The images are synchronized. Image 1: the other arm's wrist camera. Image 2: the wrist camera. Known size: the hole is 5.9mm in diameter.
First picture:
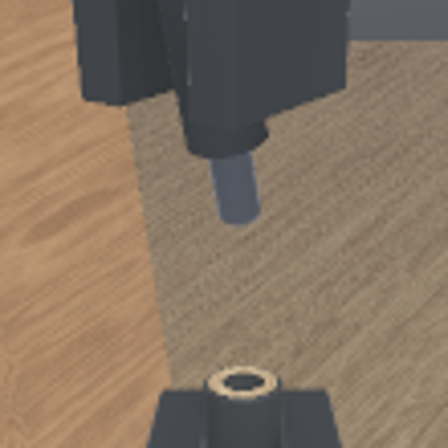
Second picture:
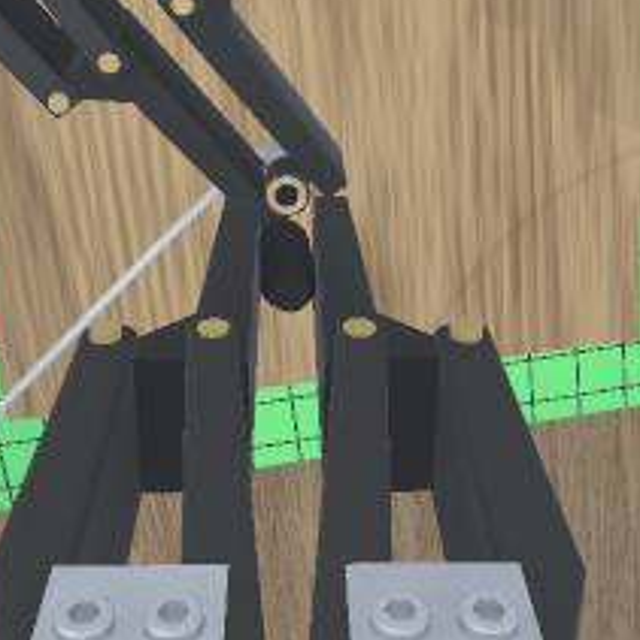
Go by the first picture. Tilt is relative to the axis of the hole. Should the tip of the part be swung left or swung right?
It should be swung left.
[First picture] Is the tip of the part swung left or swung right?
It's swung right.
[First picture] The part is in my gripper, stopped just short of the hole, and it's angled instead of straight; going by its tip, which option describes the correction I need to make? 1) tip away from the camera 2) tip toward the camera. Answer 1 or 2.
2
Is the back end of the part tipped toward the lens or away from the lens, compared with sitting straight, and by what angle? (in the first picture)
Toward the lens, 8°
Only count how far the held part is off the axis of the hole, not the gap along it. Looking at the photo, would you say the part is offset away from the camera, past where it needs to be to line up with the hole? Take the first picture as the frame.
No
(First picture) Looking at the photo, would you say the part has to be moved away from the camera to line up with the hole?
Yes
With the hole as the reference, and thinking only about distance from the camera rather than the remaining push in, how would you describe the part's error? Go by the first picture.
Closer to the camera than the target
